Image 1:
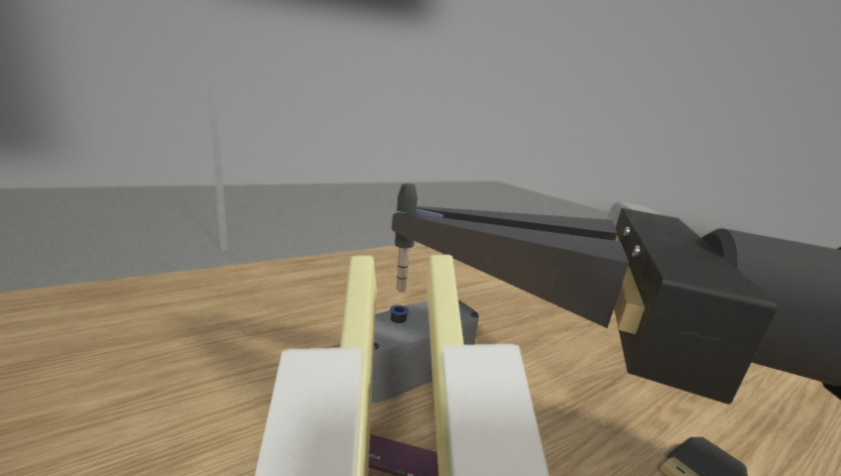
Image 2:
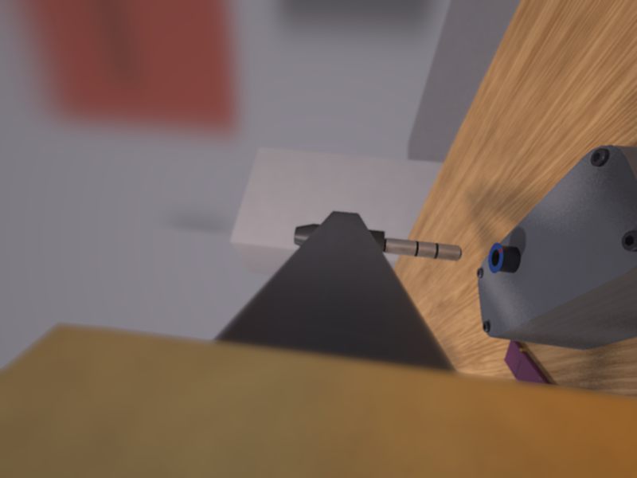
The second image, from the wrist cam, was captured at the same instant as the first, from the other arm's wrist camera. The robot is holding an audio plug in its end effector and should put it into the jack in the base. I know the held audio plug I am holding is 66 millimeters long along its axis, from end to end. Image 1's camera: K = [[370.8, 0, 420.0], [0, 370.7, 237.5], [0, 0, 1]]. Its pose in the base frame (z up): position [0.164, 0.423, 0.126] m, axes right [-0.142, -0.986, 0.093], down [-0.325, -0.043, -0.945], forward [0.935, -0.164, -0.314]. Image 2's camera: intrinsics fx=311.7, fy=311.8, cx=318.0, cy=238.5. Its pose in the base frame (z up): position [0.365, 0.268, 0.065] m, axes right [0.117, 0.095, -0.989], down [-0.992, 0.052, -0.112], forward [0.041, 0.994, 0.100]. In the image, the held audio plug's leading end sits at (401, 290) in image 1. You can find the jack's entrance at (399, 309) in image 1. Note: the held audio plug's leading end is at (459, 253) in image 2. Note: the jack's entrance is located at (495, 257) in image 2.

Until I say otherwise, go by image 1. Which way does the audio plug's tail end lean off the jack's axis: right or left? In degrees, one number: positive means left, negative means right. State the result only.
1
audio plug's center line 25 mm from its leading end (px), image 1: (403, 252)
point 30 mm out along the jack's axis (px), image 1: (403, 265)
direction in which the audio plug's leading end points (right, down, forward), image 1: [-0.08, 0.94, 0.32]
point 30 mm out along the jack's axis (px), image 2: (417, 249)
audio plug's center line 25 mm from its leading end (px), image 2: (395, 246)
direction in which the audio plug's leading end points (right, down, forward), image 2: [0.99, 0.11, -0.11]
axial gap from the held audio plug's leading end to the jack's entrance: 13.4 mm
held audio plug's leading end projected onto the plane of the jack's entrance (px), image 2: (495, 257)
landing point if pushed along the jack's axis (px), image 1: (399, 309)
